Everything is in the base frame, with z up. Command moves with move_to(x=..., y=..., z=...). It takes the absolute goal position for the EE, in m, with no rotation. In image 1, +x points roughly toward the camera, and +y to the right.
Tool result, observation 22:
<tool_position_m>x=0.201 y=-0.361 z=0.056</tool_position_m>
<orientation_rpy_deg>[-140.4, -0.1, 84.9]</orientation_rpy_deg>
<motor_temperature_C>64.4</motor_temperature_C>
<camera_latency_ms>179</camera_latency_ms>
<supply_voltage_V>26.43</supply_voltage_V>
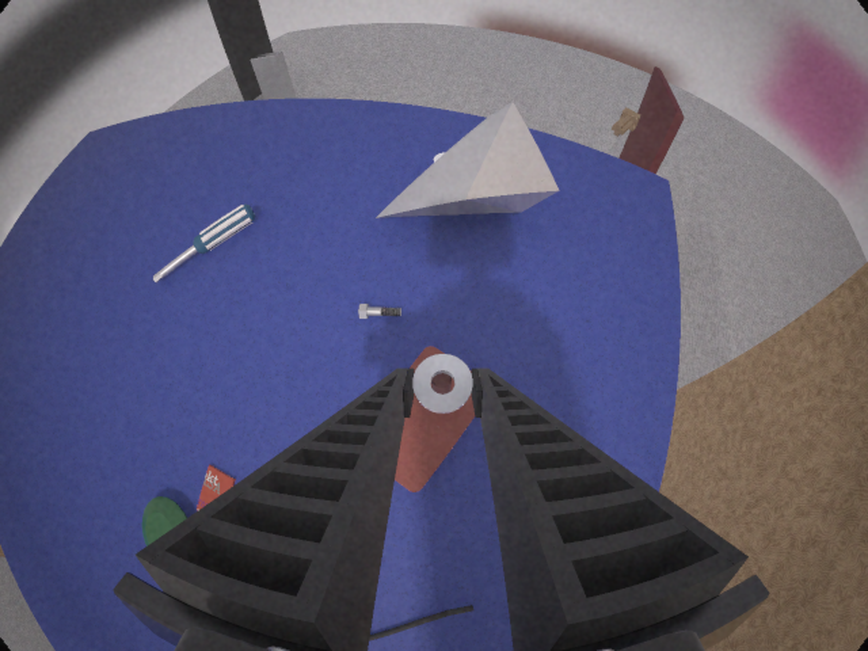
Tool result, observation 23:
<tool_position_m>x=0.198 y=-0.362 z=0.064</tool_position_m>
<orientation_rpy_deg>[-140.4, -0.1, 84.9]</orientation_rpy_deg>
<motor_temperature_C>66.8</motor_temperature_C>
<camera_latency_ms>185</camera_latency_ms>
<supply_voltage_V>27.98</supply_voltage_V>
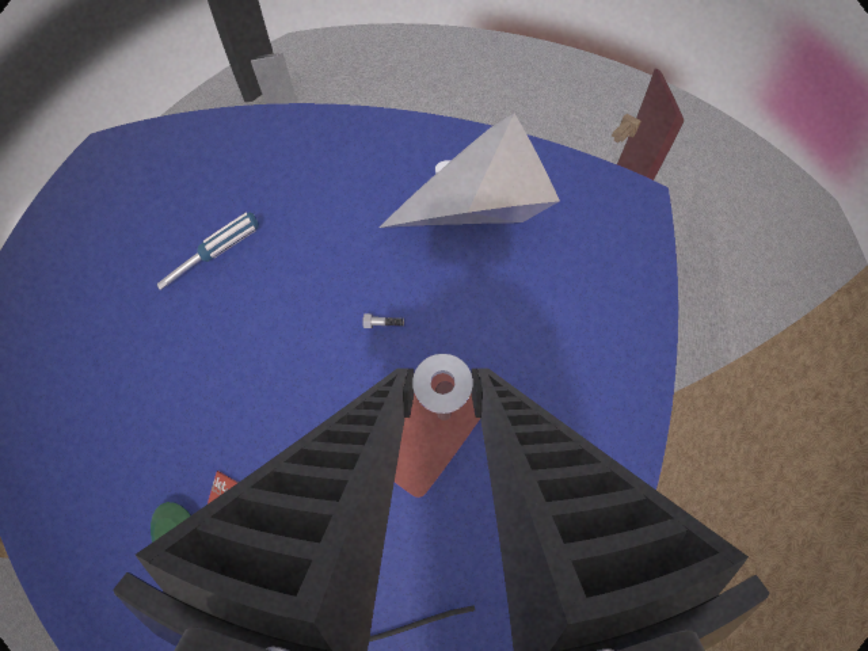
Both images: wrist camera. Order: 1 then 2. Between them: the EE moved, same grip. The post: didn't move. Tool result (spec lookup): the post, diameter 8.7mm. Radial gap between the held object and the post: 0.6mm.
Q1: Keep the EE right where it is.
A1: move_to(x=0.198, y=-0.362, z=0.064)

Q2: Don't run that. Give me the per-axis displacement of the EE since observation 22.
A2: x=-0.003 y=-0.001 z=0.008

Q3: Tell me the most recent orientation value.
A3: [-140.4, -0.1, 84.9]
